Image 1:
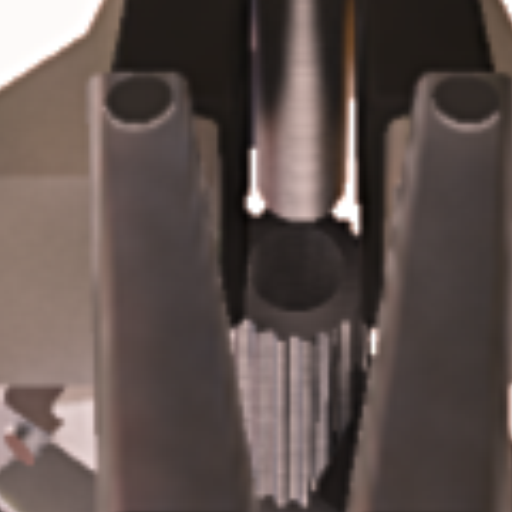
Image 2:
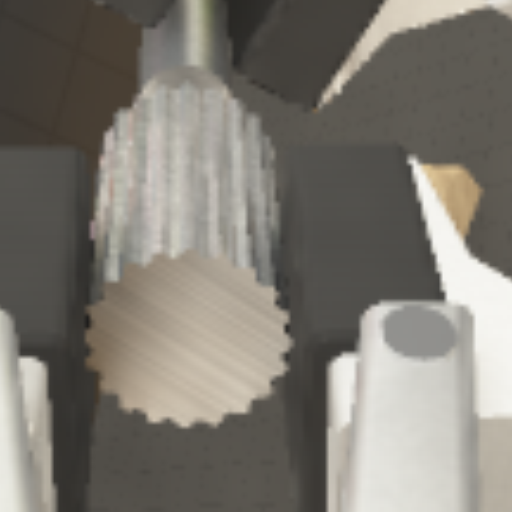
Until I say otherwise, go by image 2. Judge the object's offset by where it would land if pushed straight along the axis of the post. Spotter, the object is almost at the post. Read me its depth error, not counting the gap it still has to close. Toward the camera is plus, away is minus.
+0.9 mm
